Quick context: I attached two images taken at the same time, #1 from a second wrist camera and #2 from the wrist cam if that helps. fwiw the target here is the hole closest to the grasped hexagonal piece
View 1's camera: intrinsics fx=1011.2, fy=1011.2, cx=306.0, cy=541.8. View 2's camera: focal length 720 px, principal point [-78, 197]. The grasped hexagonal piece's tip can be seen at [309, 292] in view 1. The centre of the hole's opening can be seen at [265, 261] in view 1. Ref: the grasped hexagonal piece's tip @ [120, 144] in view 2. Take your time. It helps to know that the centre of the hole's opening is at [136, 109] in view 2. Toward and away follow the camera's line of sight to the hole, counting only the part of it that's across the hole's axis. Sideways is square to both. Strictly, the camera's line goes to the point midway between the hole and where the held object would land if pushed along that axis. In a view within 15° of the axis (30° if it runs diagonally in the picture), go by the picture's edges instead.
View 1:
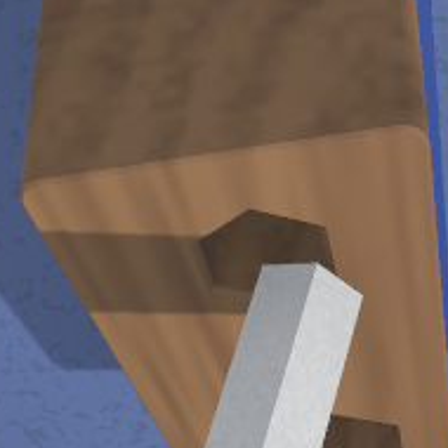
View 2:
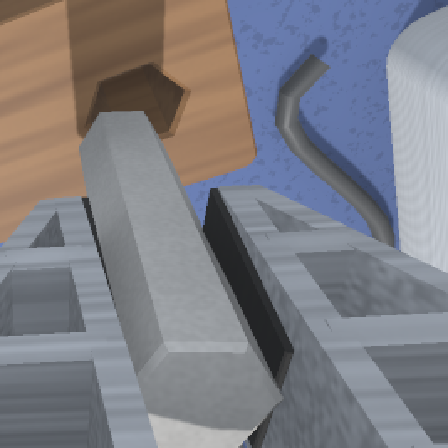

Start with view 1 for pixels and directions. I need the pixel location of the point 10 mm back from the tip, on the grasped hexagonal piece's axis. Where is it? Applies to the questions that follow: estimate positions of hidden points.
[287, 369]

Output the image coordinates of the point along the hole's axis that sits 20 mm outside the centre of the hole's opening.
[267, 422]

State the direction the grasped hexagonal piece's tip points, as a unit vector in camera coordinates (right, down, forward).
[0.24, -0.91, 0.35]

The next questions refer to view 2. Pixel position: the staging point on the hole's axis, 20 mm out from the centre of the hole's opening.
[168, 190]

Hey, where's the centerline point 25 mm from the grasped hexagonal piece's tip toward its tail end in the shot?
[142, 213]

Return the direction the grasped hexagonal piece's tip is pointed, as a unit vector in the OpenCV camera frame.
[0.13, -0.42, 0.90]

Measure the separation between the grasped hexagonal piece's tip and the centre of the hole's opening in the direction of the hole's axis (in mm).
1.7

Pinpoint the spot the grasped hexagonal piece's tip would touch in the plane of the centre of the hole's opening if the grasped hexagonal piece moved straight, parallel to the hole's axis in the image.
[118, 138]

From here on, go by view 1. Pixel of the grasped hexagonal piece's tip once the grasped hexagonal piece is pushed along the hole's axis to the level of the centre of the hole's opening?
[309, 280]

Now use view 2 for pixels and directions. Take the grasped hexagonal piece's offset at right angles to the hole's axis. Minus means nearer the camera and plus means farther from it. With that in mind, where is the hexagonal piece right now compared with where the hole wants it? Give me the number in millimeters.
+4.1 mm

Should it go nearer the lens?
Yes

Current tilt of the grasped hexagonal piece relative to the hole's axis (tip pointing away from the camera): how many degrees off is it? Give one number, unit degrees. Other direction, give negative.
16

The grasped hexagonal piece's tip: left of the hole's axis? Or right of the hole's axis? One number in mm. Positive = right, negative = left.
-4.1

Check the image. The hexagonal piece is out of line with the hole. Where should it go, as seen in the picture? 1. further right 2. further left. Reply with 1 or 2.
1

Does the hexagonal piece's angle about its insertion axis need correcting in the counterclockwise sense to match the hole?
Yes.

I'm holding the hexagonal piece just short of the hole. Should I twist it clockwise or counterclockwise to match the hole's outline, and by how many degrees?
Counterclockwise, 18 degrees.
